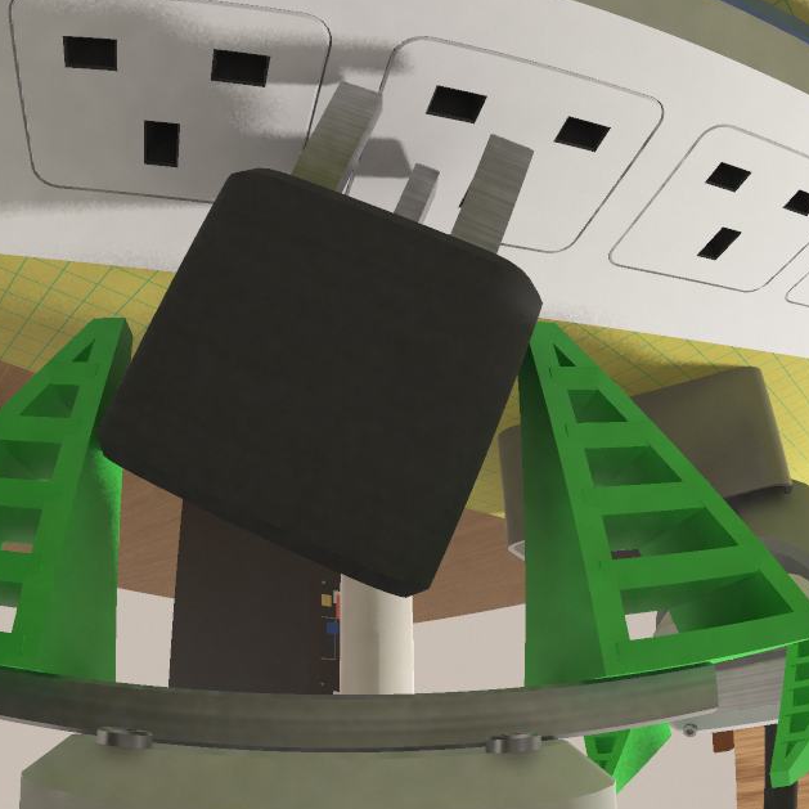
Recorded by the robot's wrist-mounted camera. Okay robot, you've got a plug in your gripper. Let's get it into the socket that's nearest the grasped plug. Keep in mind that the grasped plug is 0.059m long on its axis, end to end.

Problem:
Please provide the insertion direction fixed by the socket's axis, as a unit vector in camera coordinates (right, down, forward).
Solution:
[0.02, -0.85, 0.52]
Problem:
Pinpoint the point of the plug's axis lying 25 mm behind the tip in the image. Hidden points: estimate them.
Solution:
(366, 297)
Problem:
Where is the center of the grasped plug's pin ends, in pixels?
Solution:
(430, 153)
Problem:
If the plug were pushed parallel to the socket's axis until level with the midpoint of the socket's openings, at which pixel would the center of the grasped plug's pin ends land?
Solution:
(427, 132)
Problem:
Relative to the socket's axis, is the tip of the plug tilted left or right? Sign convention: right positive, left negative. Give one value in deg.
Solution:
28
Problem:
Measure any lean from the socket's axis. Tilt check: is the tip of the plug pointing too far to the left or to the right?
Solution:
right
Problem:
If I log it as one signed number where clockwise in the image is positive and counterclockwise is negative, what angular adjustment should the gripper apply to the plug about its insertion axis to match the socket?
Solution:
11°
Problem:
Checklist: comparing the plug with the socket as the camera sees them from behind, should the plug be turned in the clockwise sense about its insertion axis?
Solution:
Yes
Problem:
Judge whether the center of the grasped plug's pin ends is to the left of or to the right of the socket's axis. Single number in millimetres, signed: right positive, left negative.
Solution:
-10.5
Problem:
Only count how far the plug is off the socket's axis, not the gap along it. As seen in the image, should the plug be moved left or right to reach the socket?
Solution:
Right
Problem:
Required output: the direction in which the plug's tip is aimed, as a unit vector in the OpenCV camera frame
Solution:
[0.41, -0.89, 0.21]
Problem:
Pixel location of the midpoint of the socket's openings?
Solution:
(499, 161)
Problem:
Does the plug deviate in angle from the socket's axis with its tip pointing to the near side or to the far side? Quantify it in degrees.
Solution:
10° to the near side
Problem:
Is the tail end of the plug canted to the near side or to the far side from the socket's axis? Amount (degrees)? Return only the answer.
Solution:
10° to the far side
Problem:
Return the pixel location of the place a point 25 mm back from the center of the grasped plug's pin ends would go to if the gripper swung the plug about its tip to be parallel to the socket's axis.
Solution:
(448, 287)
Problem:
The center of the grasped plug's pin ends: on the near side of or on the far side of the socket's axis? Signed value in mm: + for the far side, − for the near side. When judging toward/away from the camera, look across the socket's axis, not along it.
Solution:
-9.2
